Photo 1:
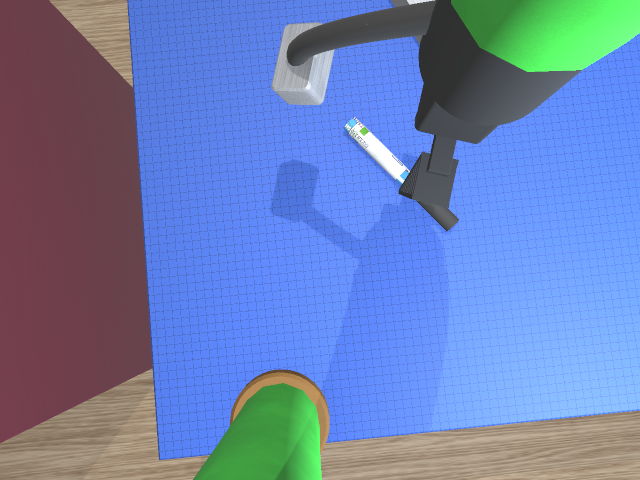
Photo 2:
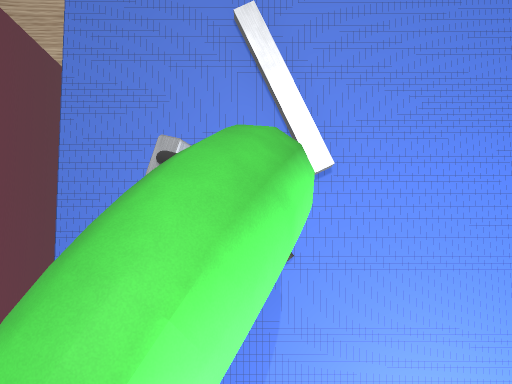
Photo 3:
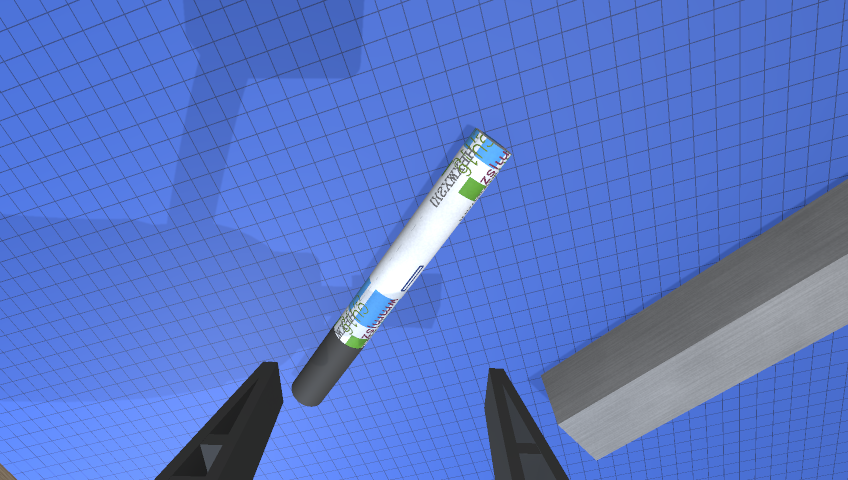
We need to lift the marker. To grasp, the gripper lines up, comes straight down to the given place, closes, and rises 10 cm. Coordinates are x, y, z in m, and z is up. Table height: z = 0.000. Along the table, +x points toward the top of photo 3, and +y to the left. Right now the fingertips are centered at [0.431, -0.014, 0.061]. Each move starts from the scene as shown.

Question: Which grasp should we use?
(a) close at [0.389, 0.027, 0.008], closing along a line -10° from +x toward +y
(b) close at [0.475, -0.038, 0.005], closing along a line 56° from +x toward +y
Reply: (b)

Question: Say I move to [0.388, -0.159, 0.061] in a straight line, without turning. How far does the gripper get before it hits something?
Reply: All the way

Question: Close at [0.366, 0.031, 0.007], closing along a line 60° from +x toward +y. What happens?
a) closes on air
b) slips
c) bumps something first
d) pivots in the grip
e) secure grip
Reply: a

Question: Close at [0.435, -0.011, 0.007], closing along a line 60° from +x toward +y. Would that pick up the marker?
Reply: Yes

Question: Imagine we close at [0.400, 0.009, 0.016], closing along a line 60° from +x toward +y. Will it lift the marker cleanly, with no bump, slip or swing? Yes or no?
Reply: No

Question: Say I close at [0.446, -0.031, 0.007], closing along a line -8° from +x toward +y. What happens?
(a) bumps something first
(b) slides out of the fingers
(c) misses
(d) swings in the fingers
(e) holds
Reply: a

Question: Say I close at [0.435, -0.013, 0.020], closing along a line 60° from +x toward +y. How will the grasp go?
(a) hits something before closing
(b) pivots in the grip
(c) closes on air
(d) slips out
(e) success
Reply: c

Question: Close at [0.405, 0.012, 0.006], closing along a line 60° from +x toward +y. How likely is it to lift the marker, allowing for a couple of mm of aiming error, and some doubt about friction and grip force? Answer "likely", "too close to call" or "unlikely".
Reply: likely

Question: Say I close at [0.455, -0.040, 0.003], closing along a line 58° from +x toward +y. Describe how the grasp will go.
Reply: It's held firmly, and lifts cleanly.

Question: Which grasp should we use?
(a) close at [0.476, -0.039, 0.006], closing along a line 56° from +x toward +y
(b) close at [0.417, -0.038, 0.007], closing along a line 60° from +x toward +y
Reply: (a)

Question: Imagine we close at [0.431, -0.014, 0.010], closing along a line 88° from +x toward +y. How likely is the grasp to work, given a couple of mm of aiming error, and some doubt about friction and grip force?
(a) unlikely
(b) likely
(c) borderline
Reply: c
